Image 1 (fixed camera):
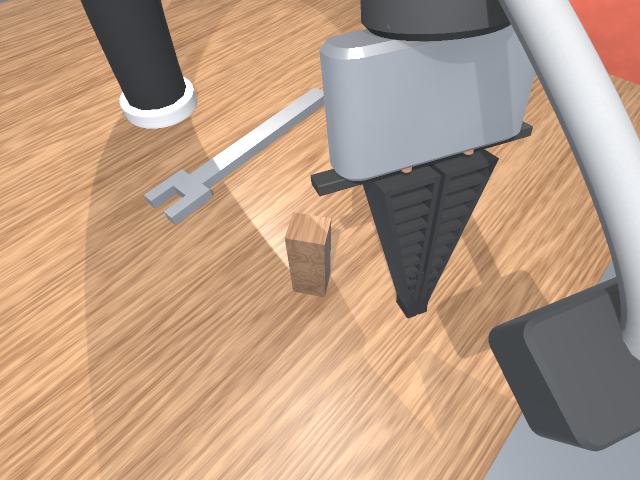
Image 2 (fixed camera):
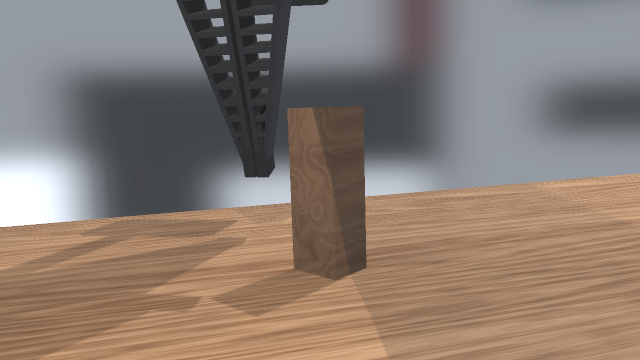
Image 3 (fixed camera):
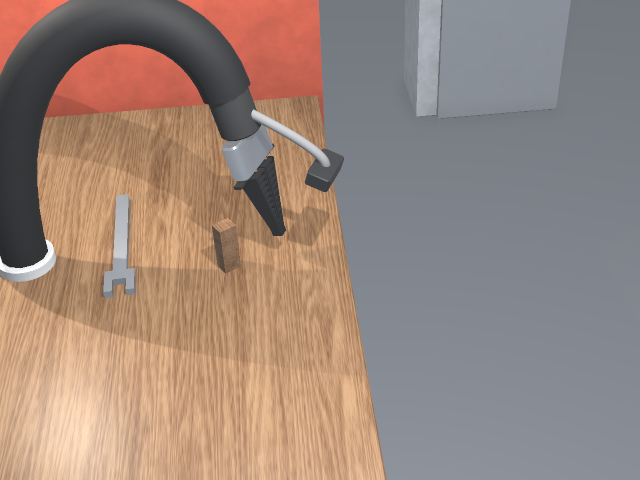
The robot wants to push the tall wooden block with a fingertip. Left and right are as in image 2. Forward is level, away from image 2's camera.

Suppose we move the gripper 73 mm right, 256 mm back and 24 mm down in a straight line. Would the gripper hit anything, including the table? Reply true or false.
true
